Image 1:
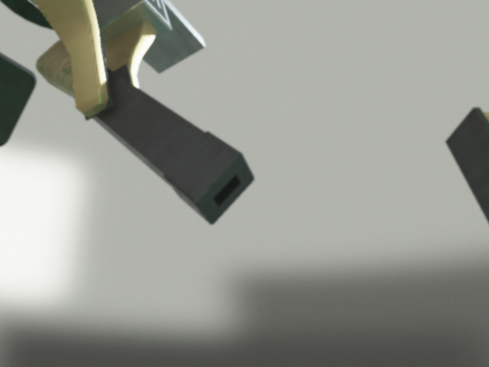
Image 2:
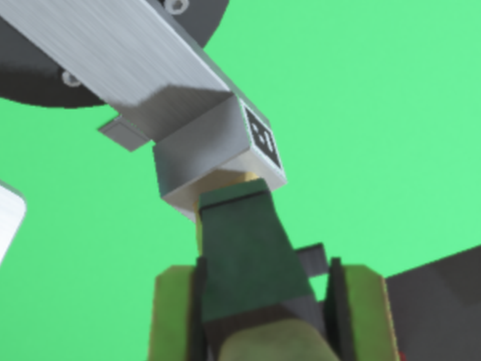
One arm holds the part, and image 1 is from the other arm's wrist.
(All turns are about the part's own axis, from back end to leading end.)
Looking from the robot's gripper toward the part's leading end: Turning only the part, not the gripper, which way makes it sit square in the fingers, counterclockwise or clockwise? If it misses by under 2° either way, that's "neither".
clockwise
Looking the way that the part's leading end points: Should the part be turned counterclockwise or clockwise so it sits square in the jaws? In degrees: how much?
14° clockwise
